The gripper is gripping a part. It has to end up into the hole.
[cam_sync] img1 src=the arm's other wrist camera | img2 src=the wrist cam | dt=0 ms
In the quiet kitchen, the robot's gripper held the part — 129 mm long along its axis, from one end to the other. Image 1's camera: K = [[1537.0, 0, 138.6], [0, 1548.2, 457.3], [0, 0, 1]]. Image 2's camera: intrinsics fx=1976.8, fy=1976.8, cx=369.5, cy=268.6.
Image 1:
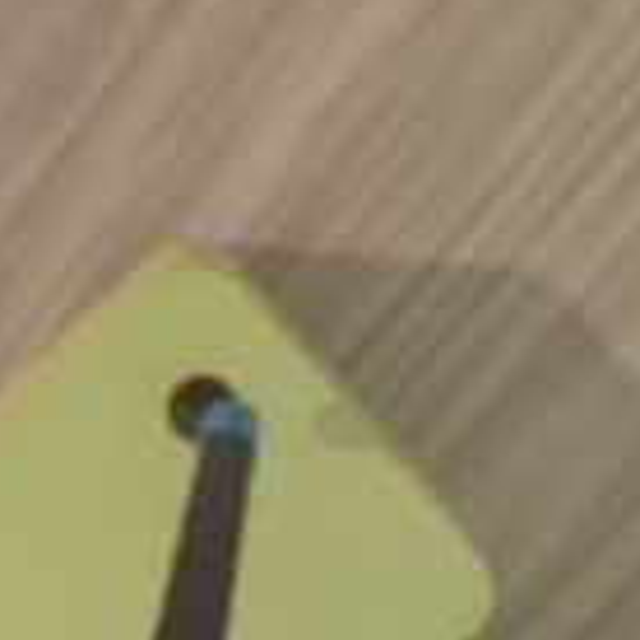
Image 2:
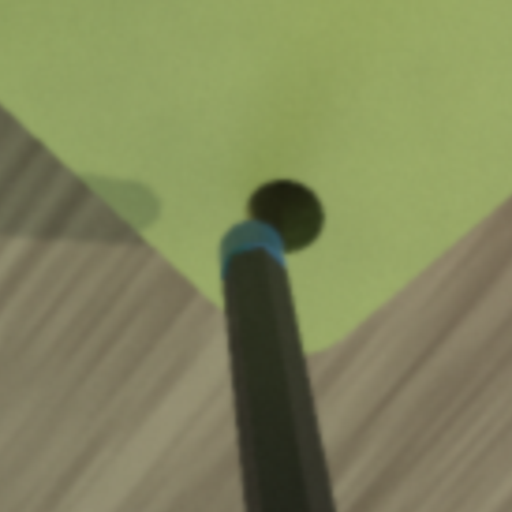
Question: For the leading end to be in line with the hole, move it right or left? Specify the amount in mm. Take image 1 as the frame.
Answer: Left, 4.4 mm
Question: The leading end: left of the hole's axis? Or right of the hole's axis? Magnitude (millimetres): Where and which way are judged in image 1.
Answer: Right, 4.4 mm
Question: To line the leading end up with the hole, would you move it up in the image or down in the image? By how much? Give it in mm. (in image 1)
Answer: Down, 0.4 mm
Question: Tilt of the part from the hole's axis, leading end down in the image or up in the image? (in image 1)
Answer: Up
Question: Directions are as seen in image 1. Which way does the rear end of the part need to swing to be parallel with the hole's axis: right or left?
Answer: Right
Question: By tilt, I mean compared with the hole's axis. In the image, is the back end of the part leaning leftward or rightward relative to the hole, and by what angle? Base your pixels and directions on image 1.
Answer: Leftward, 7°
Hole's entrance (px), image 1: [202, 410]
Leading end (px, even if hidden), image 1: [232, 424]
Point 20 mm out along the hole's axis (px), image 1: [206, 440]
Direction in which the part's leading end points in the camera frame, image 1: [0.13, -0.36, 0.93]
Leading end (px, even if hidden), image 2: [250, 249]
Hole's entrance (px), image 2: [284, 216]
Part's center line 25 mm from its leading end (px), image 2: [258, 304]
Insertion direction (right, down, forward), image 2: [0.01, -0.41, 0.91]
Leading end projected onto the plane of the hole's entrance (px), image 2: [255, 219]
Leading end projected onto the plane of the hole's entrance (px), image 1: [229, 408]
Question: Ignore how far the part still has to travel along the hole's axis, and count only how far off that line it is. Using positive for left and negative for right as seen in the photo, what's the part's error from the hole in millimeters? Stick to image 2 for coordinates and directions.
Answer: +4.2 mm
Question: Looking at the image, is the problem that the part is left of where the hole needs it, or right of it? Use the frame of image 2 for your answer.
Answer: It's left of it.
